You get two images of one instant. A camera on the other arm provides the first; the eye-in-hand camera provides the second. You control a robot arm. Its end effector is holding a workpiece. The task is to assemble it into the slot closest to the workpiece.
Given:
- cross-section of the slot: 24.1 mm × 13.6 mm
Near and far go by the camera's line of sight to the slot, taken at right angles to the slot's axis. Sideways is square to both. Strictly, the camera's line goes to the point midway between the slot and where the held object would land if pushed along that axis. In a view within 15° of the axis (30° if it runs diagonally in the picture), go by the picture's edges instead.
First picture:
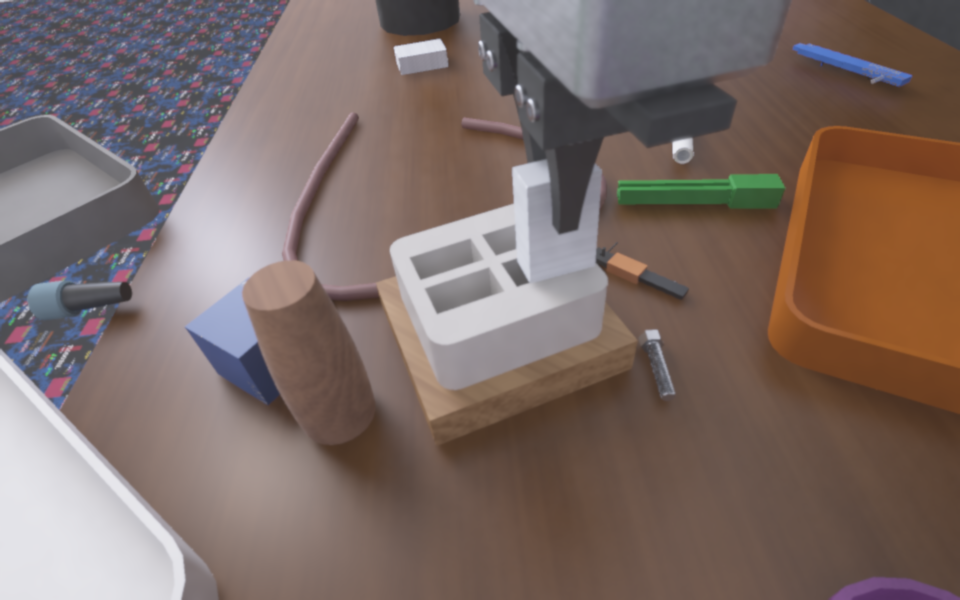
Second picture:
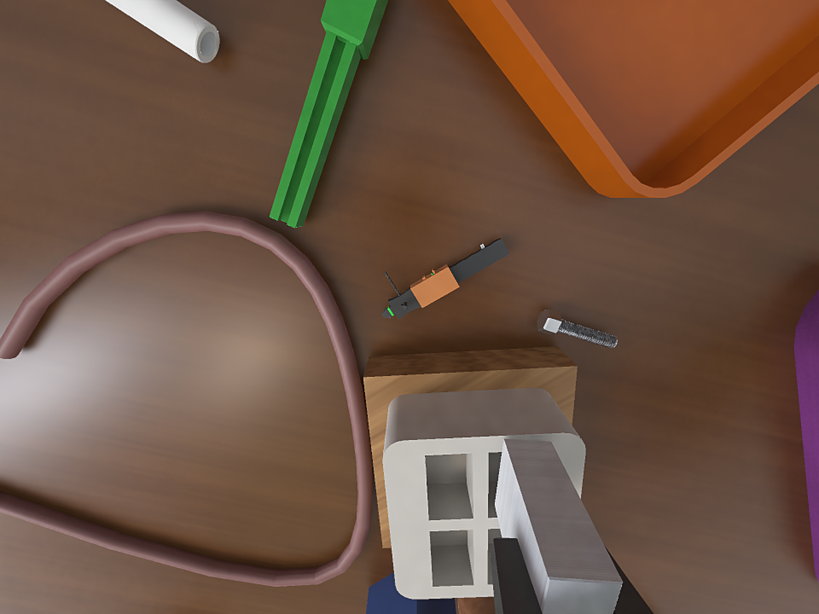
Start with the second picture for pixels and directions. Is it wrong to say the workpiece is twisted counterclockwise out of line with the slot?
Yes
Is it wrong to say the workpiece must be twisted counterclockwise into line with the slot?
No
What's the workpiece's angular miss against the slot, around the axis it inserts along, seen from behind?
5 degrees clockwise
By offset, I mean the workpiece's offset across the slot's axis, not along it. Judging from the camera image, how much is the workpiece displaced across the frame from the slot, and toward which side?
4 mm toward the right
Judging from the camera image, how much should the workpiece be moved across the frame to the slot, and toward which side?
4 mm toward the left
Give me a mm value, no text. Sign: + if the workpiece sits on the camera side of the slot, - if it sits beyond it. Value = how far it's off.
4
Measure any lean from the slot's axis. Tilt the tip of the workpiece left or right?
Left
